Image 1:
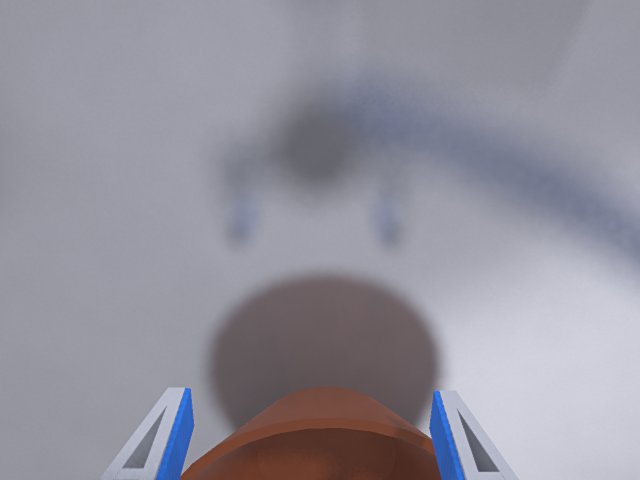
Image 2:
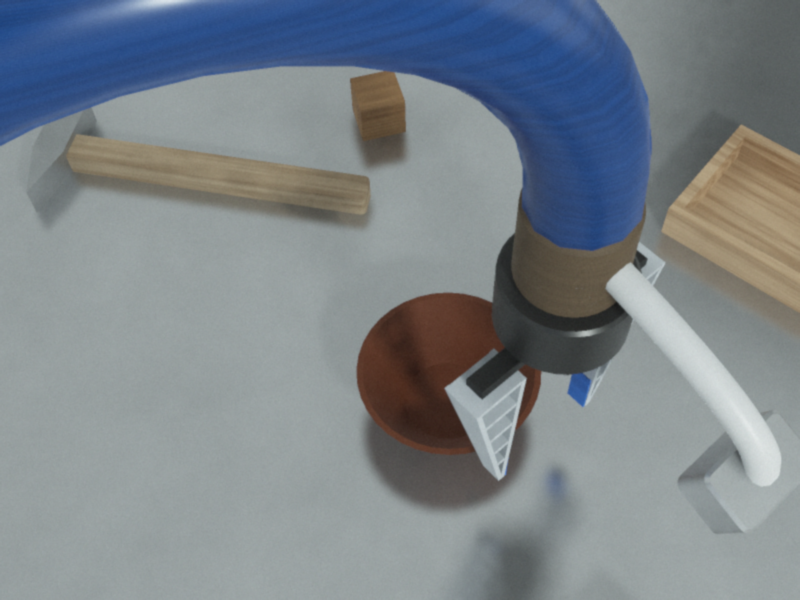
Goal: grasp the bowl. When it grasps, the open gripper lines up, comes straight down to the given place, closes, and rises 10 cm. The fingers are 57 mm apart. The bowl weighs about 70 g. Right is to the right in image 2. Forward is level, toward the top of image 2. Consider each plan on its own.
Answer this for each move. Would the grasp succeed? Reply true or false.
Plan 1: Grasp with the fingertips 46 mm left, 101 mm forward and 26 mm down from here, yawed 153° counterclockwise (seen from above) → false
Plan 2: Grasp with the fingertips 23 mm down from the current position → false
